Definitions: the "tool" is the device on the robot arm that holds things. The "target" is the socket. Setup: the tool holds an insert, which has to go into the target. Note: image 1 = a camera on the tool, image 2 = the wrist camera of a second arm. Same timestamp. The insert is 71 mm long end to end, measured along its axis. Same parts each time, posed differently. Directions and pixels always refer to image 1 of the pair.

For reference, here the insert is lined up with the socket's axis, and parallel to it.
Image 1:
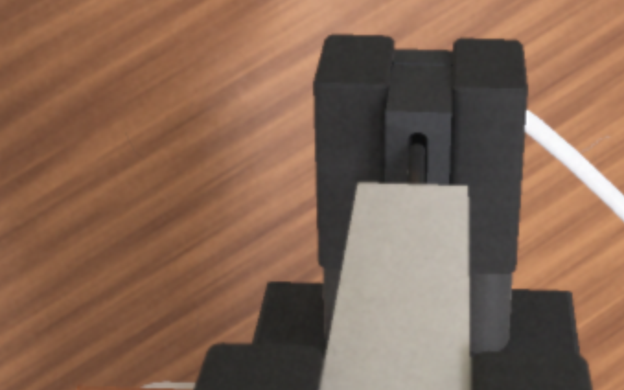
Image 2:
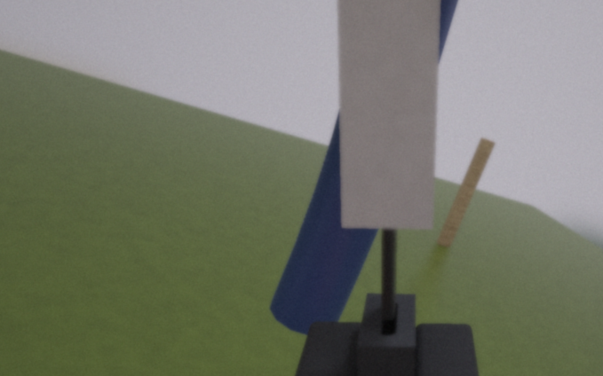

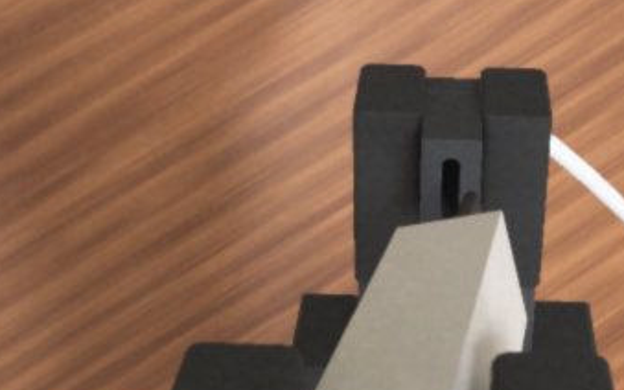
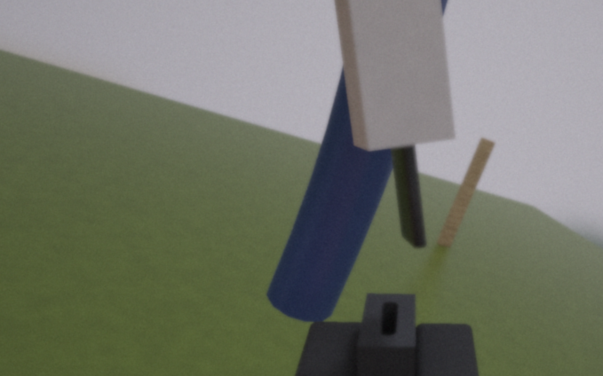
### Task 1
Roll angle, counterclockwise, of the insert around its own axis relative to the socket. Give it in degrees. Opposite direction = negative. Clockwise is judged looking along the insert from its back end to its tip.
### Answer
15
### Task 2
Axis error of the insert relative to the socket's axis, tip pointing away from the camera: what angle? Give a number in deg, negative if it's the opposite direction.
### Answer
8
